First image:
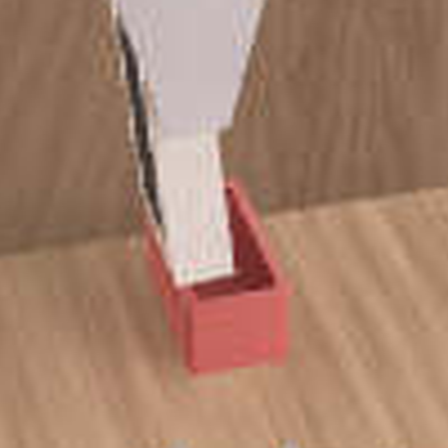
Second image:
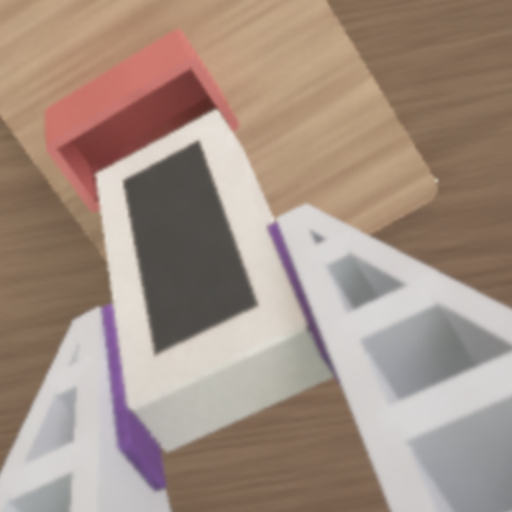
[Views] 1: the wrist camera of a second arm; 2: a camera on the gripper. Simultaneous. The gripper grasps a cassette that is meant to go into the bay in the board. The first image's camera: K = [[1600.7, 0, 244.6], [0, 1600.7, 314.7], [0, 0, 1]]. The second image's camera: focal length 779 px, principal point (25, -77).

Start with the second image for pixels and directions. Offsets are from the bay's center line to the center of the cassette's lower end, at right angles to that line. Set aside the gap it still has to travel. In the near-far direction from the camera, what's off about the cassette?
It's too far from the camera.
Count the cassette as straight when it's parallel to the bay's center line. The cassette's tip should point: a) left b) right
a
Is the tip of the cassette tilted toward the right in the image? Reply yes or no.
yes
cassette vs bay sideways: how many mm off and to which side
3.0 mm, right
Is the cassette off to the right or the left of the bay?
It's off to the right.
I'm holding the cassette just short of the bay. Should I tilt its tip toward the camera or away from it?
Away from the camera.
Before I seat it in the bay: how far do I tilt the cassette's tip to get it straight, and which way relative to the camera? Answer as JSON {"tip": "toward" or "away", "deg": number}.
{"tip": "away", "deg": 6.0}
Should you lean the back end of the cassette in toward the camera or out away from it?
toward
